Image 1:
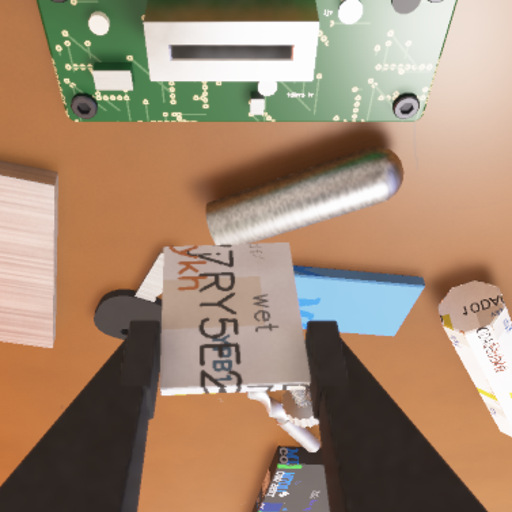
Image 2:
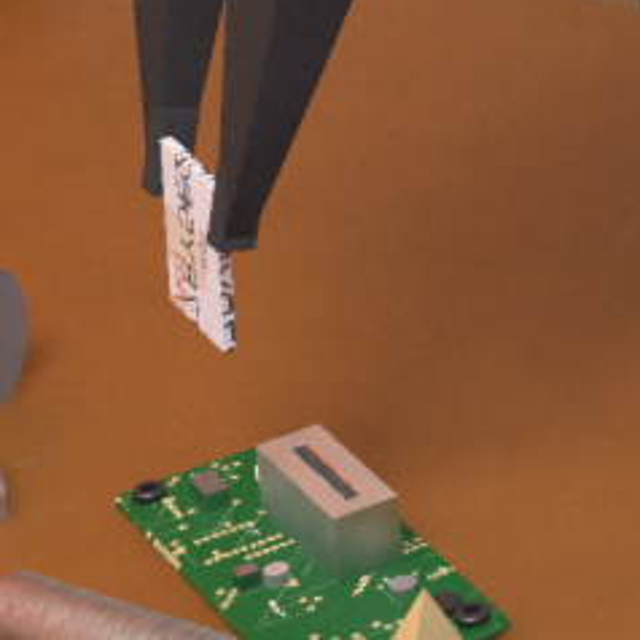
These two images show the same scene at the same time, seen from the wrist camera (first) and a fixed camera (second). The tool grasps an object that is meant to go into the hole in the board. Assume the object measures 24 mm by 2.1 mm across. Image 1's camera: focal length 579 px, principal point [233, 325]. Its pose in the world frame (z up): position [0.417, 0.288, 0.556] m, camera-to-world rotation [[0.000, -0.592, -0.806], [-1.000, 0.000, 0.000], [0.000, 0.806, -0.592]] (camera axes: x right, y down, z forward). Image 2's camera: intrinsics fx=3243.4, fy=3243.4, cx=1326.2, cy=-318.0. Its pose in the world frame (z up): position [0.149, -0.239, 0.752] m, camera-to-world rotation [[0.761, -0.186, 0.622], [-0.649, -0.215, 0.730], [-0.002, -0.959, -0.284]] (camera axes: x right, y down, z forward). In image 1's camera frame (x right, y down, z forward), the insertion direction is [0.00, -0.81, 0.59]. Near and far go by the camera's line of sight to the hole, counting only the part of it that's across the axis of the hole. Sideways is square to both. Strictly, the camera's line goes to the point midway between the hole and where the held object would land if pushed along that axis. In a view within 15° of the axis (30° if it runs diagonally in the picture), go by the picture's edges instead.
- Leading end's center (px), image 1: [226, 247]
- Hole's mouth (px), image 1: [231, 53]
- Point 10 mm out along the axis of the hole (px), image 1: [231, 80]
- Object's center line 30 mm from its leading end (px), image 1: [235, 378]
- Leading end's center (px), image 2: [202, 324]
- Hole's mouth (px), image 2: [325, 470]
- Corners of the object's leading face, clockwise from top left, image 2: [170, 299], [182, 296], [235, 350], [224, 354]
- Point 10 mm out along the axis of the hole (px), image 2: [320, 422]
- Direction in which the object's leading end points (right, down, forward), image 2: [-0.05, 0.95, 0.31]
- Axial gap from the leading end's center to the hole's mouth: 36.1 mm
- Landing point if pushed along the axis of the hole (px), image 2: [222, 503]
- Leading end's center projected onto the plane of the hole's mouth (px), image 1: [227, 134]

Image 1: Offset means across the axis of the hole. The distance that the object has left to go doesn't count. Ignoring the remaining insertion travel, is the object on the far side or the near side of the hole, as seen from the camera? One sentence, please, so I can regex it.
It is on the far side.

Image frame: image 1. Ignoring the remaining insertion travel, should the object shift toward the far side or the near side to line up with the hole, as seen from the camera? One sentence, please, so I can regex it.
It should shift toward the near side.

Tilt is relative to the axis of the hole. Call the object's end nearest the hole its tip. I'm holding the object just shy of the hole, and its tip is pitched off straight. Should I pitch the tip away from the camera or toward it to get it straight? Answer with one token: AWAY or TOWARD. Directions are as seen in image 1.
TOWARD

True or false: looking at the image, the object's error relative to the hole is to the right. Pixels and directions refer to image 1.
False

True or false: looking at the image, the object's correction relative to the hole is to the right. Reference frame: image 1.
True

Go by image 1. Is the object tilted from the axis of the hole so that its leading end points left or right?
Left

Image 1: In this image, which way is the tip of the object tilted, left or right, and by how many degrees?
Left, 3 degrees
